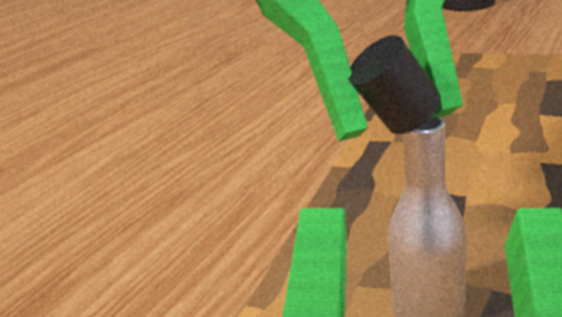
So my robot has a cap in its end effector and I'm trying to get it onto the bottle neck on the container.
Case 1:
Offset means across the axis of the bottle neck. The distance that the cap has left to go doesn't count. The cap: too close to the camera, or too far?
Too close

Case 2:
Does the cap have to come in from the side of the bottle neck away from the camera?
No

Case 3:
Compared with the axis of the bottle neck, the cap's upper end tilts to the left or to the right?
Left

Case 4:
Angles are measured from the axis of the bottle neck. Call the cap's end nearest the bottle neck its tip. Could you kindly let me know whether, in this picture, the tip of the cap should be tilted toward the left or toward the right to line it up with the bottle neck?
The tip should be tilted toward the left.

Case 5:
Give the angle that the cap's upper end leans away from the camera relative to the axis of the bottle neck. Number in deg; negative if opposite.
-13

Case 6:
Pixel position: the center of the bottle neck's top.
[423, 122]

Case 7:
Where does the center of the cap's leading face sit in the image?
[413, 111]

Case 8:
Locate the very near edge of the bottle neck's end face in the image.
[424, 131]

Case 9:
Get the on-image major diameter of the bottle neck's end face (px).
42 px

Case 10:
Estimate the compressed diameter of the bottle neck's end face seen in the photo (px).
18 px

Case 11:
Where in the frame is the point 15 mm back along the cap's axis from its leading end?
[382, 69]

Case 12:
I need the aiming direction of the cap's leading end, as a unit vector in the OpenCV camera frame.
[0.56, 0.57, 0.60]

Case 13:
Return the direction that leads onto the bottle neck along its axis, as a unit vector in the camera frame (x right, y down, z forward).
[0.08, 0.82, 0.57]

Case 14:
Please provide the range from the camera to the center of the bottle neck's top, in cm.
16.5 cm

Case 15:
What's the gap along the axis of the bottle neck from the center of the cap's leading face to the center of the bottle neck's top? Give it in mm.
5.4 mm

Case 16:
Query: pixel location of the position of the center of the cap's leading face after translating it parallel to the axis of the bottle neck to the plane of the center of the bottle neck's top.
[414, 129]

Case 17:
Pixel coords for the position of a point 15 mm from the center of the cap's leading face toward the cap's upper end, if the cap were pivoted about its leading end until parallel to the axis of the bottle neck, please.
[411, 55]
